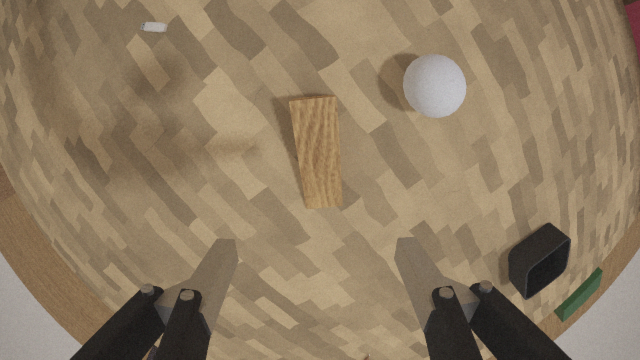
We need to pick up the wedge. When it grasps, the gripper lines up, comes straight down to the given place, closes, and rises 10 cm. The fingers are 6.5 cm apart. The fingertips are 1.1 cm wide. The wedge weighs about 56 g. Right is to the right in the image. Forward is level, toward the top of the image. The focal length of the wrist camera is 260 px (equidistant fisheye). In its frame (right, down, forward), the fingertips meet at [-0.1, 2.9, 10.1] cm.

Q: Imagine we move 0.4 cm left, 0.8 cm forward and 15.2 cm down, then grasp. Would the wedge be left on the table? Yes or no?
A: No

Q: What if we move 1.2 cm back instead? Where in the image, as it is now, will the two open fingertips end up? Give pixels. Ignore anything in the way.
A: [241, 272] and [391, 271]

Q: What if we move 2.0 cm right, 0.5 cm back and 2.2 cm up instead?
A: [280, 302] and [456, 289]

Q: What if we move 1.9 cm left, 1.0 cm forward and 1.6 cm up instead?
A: [174, 249] and [358, 254]

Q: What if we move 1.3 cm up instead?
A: [228, 270] and [404, 269]

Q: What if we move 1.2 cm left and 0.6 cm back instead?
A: [212, 260] and [365, 262]

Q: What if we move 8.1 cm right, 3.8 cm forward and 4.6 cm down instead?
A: [407, 134] and [500, 140]

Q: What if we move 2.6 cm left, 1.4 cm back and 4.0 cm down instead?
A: [216, 228] and [328, 229]

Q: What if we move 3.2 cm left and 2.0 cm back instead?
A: [182, 279] and [318, 287]
